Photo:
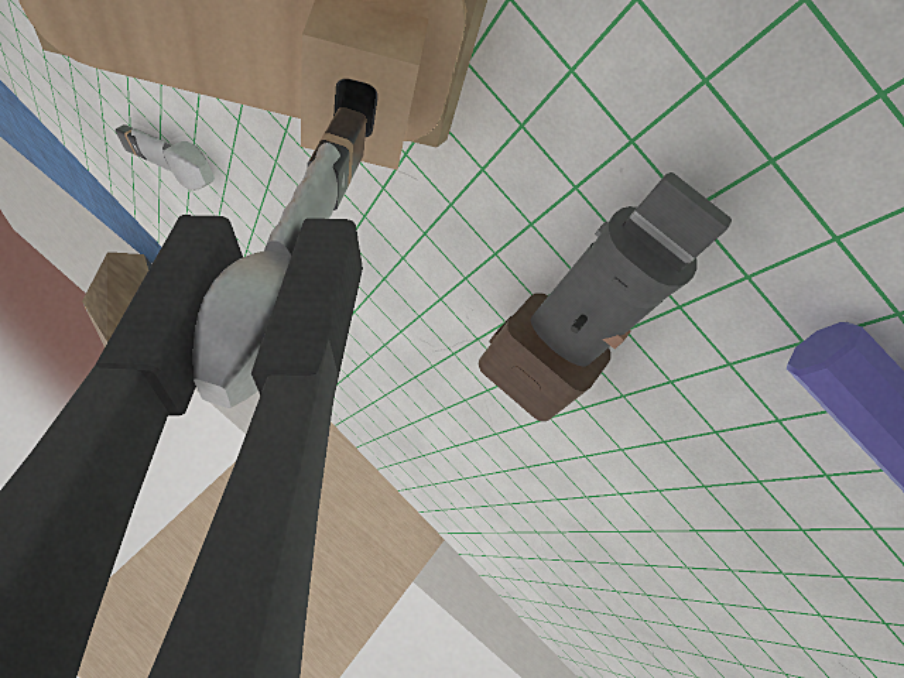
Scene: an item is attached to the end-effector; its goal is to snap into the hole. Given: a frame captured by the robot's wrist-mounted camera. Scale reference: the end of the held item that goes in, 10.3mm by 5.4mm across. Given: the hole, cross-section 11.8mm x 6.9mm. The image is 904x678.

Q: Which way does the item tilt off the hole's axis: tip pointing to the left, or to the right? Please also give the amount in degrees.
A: 9° right
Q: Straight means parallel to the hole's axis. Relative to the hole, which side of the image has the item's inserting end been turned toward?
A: Right
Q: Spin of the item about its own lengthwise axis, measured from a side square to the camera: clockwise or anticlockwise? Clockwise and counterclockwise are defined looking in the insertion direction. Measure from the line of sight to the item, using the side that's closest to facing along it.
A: Anticlockwise
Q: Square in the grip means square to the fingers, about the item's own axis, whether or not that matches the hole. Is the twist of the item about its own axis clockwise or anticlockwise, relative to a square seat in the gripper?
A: Clockwise
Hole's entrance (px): [355, 109]
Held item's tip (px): [351, 132]
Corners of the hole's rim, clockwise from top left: [338, 78], [376, 87], [369, 137], [334, 129]
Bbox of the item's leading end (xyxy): [337, 105, 366, 156]
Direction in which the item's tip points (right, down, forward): [0.25, -0.81, 0.53]
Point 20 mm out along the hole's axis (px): [334, 186]
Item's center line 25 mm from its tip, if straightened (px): [323, 237]
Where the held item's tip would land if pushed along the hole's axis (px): [357, 110]
